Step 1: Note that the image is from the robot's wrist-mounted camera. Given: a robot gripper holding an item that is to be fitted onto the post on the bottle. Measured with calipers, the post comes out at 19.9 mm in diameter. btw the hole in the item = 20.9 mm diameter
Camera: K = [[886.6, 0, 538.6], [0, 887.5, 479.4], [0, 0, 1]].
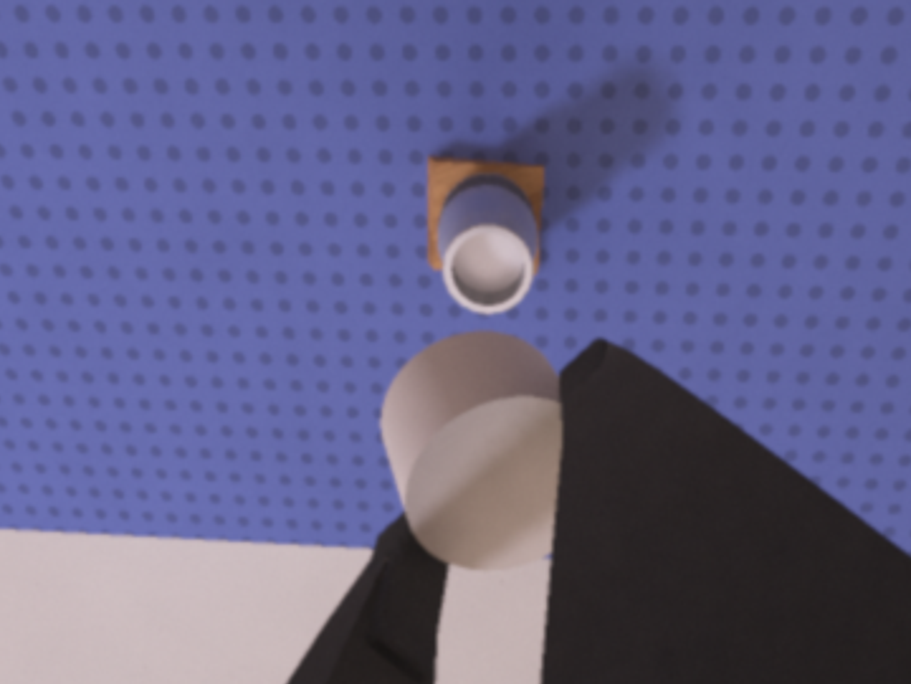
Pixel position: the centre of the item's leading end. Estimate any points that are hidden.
(473, 415)

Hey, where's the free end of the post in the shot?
(488, 270)

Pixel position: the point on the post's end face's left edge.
(442, 269)

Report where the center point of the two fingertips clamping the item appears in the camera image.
(503, 461)

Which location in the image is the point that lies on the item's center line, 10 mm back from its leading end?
(491, 453)

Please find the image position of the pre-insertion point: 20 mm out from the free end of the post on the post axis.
(488, 299)

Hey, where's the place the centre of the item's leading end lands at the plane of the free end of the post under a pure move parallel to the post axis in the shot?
(476, 256)

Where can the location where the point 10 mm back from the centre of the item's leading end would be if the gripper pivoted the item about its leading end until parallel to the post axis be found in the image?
(472, 448)

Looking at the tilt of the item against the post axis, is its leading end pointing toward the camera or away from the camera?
Toward

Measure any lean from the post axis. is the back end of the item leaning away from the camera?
yes

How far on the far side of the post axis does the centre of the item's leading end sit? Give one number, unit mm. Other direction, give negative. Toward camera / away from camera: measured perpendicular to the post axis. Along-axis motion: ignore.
-3

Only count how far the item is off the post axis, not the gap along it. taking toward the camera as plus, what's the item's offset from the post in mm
+3 mm

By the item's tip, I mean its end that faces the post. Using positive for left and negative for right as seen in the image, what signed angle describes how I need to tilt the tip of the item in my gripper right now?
-14°

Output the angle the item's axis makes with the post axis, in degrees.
15 deg
